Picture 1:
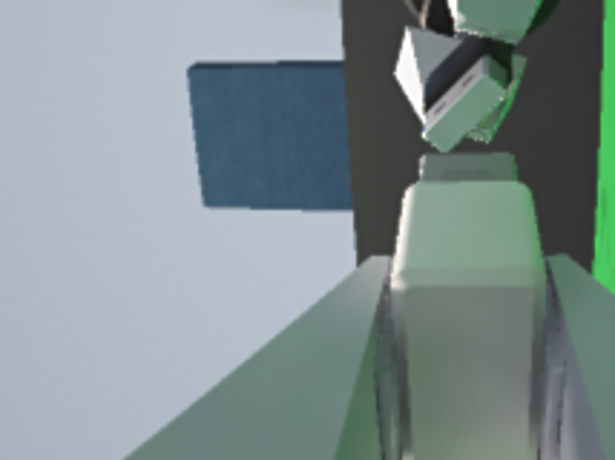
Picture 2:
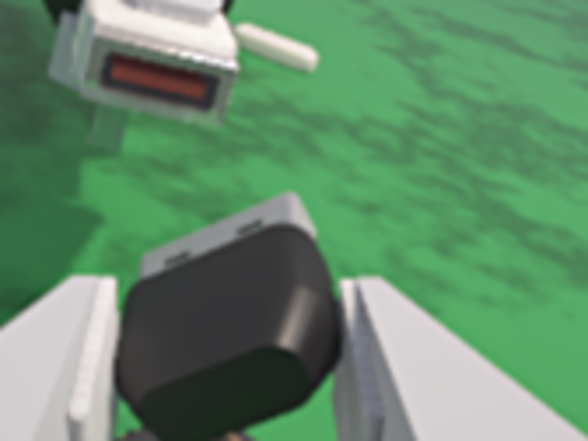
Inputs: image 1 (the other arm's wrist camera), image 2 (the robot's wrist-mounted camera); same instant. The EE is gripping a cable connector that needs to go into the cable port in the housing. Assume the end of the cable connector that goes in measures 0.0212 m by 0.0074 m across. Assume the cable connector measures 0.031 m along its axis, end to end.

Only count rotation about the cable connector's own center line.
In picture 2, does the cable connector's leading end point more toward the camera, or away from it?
away
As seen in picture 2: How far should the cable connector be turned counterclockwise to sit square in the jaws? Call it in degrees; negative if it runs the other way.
-27
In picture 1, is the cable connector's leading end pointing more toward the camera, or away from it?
toward
